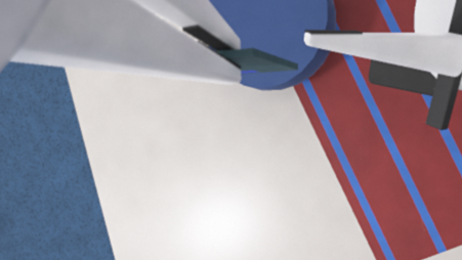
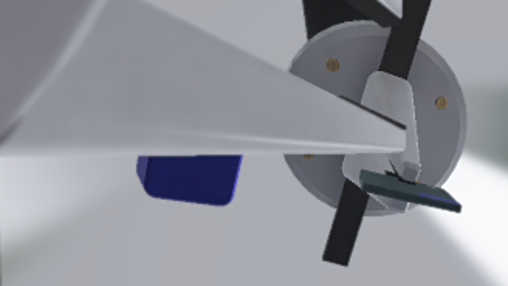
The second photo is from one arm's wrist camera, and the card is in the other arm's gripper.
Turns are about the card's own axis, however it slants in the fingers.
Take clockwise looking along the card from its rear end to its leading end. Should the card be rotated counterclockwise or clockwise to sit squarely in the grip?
Counterclockwise
